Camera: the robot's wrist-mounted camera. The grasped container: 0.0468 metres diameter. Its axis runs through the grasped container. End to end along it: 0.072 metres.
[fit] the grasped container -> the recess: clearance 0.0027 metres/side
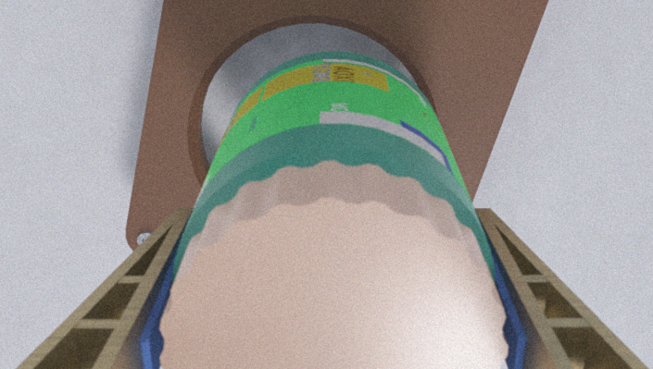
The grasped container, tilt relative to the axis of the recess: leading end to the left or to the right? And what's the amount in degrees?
0 deg
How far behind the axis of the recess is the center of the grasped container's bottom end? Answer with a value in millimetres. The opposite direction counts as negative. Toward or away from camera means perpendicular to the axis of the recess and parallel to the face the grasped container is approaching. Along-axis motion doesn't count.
0
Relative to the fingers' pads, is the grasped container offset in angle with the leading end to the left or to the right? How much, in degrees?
0 deg
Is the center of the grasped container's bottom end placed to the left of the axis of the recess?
No
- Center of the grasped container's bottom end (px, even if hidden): (334, 157)
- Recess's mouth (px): (314, 143)
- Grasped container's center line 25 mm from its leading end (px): (334, 205)
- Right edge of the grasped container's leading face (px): (433, 161)
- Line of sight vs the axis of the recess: 20 deg
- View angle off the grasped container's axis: 21 deg
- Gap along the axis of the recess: 7 mm
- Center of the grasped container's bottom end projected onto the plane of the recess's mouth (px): (334, 146)
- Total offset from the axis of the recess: 5 mm
